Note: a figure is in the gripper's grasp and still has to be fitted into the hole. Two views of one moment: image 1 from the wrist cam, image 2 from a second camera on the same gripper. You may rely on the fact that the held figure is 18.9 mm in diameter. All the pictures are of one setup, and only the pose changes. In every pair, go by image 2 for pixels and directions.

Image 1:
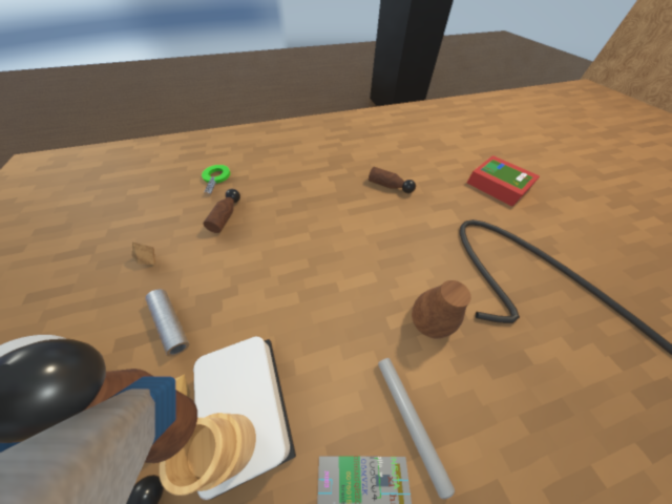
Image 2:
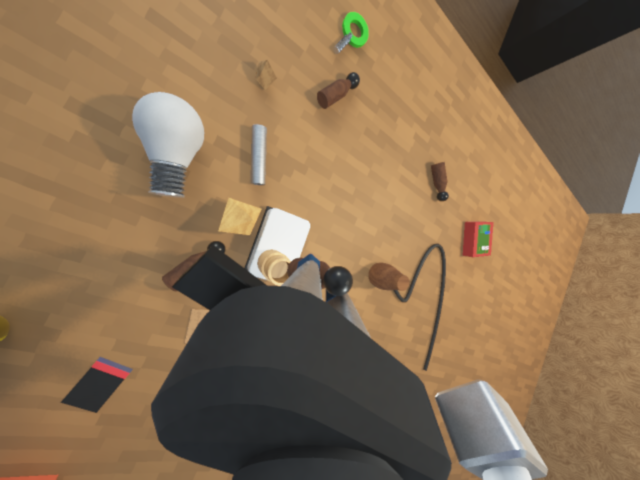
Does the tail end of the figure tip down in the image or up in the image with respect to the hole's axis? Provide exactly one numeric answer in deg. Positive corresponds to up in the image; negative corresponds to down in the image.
4

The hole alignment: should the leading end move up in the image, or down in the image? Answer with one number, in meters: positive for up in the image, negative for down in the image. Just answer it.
-0.0064

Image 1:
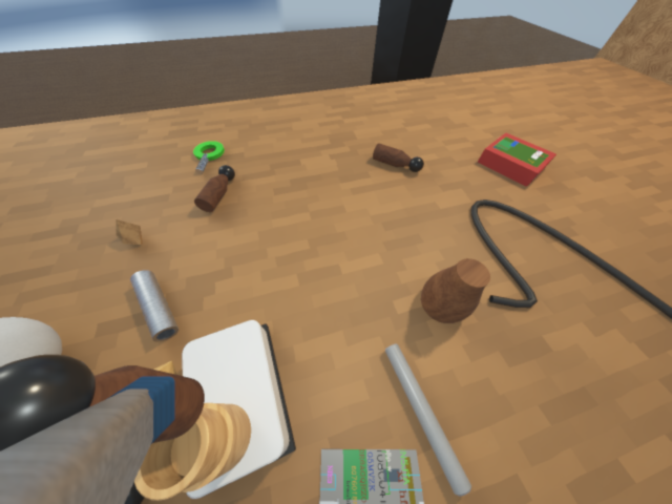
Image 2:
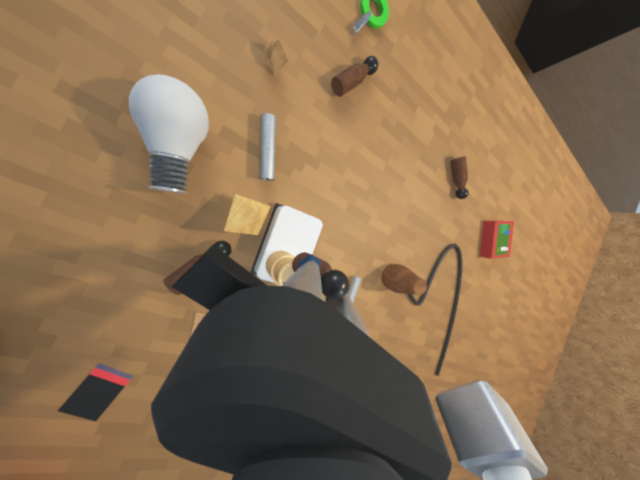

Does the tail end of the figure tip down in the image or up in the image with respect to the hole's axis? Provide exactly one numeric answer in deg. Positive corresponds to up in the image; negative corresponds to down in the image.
-1

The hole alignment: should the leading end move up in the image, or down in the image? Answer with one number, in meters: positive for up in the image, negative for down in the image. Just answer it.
-0.0102
